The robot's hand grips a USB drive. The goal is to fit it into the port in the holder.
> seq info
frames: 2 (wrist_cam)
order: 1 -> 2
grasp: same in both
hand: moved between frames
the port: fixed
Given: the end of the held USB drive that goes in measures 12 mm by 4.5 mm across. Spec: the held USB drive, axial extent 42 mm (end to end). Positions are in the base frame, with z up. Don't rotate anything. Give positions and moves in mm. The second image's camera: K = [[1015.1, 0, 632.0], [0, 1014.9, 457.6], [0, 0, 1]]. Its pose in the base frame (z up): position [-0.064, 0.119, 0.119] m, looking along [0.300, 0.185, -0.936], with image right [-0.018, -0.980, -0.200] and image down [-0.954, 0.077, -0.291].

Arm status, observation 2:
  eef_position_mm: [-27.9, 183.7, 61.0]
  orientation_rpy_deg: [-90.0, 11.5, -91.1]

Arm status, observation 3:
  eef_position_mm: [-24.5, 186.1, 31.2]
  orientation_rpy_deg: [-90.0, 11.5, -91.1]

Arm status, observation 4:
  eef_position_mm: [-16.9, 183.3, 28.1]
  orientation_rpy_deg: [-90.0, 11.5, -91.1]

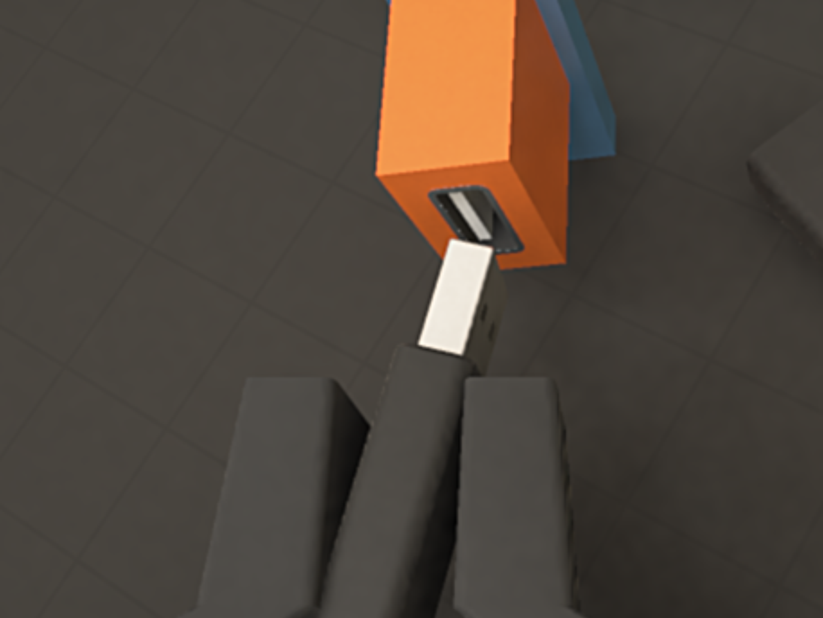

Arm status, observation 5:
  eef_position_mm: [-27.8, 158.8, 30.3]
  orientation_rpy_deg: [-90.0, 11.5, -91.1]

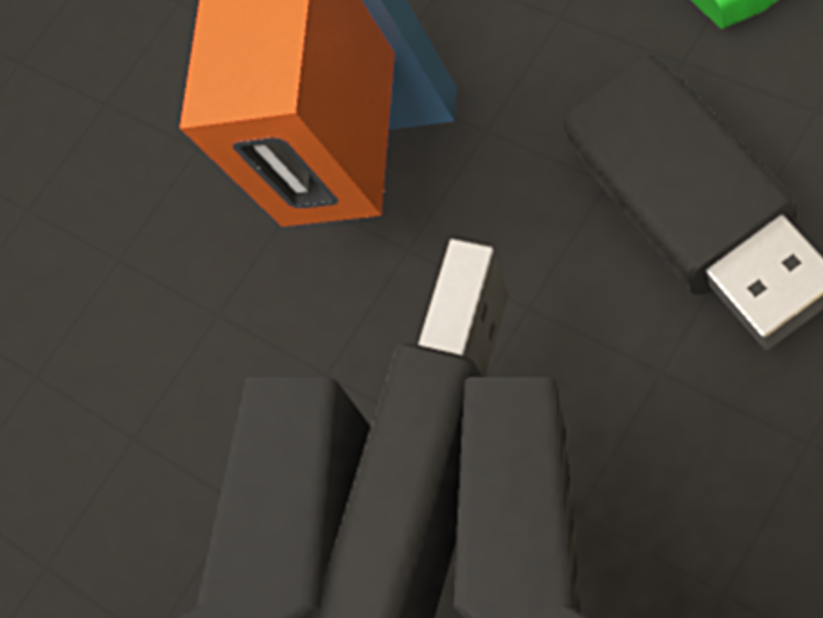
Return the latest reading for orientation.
[-90.0, 11.5, -91.1]

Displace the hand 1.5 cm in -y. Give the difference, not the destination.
[0.0, -15.0, 0.0]
